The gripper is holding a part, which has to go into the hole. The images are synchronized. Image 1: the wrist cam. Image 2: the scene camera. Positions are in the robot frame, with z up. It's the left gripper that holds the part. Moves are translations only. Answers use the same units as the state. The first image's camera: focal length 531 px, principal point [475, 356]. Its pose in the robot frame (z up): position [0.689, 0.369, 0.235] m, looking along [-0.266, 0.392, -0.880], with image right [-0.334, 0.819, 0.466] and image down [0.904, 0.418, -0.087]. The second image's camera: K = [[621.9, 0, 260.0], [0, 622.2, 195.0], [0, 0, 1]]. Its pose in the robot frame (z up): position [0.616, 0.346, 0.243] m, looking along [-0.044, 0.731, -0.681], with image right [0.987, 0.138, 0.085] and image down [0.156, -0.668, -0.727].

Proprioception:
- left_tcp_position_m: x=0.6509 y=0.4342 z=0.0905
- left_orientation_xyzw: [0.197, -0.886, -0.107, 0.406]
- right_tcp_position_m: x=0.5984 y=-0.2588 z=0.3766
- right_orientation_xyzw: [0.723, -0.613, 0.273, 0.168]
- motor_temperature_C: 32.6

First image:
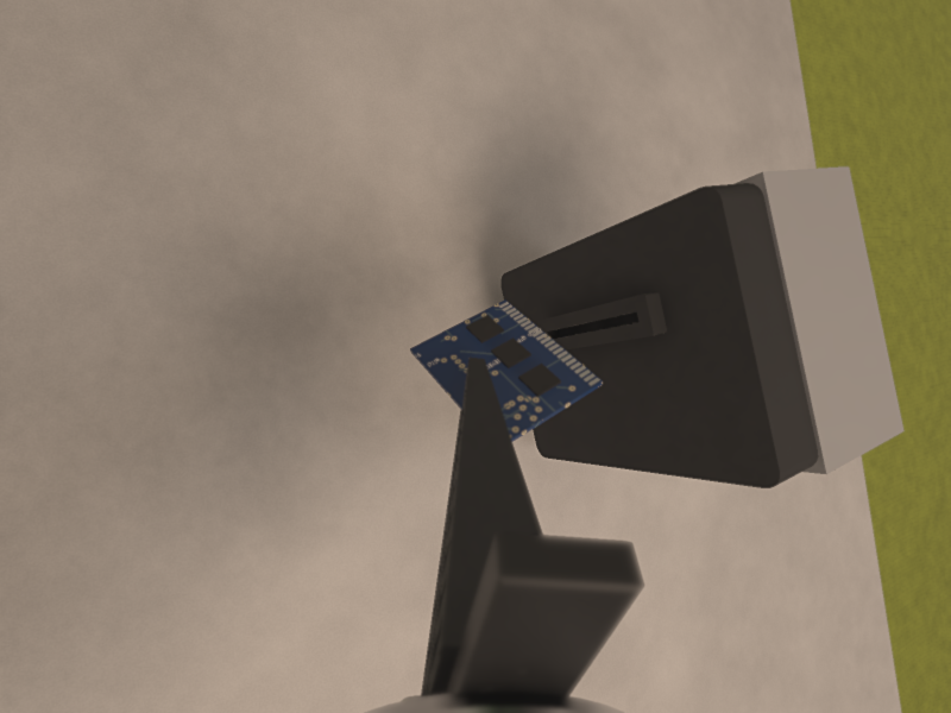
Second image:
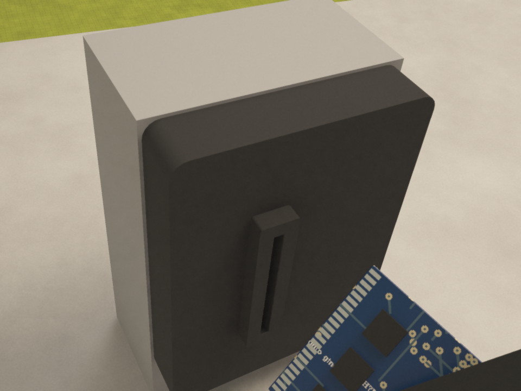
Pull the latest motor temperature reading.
32.6 C

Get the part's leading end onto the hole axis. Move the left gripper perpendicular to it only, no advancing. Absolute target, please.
x=0.6504 y=0.4338 z=0.0796

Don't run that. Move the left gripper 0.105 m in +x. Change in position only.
x=0.1050 y=0.0000 z=0.0000
